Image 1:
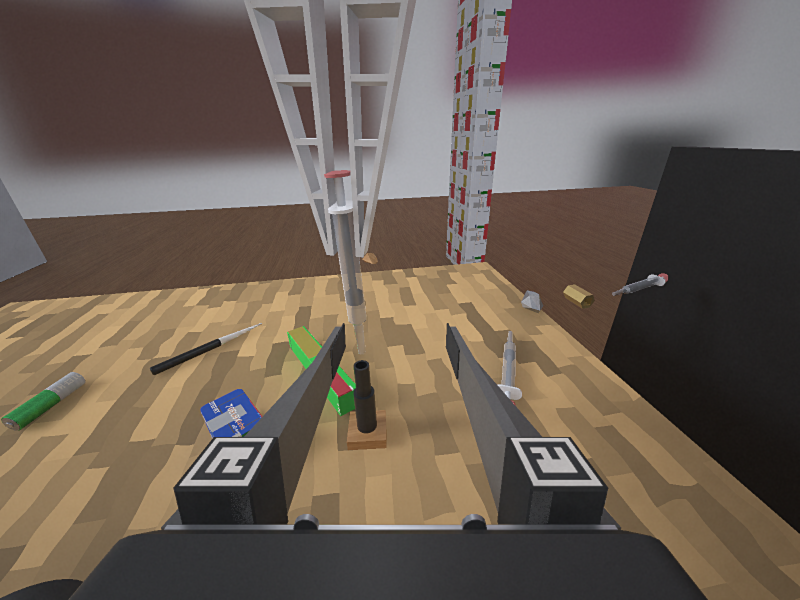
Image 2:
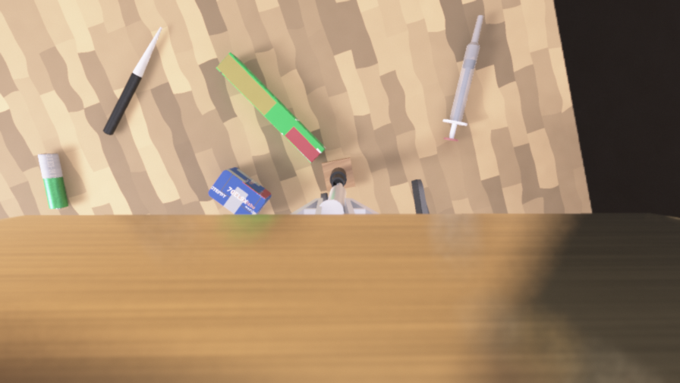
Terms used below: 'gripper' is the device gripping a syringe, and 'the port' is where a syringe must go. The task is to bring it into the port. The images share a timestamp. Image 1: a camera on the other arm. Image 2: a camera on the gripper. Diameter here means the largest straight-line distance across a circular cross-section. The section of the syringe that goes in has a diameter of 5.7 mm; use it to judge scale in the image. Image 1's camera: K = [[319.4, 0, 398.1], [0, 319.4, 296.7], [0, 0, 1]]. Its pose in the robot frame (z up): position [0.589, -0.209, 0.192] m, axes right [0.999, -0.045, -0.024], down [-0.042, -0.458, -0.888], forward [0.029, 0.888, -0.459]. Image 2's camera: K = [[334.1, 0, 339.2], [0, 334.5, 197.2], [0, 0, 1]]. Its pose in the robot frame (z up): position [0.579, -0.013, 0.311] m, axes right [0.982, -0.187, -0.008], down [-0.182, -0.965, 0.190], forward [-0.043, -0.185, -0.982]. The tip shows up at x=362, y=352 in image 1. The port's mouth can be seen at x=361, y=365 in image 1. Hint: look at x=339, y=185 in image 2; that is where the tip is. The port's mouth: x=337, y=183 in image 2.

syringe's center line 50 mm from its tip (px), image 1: x=352, y=279
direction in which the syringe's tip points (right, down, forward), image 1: [0.05, 0.87, 0.48]
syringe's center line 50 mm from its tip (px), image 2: x=336, y=202
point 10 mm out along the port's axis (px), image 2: x=337, y=185
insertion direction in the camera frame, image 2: [0.01, -0.19, 0.98]
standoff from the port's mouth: 10.3 mm
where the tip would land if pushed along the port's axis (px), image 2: x=339, y=183
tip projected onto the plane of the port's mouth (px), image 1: x=363, y=365

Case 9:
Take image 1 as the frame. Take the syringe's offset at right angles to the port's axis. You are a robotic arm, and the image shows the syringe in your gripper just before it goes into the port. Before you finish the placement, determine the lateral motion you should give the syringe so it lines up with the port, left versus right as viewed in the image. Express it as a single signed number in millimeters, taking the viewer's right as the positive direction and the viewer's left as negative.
-1.3 mm

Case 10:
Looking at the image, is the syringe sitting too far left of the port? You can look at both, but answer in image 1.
No

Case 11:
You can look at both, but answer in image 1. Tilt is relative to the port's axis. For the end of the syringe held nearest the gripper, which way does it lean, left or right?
left

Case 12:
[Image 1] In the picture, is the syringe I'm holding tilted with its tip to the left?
No

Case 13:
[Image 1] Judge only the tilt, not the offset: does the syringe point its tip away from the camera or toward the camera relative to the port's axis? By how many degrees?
away, 1°

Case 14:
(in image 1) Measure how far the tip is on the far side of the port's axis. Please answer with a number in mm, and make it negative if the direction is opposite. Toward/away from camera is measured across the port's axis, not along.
-0.5

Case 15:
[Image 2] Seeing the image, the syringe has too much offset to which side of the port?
The right

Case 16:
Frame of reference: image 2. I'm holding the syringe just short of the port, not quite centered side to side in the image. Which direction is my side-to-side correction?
Leftward.
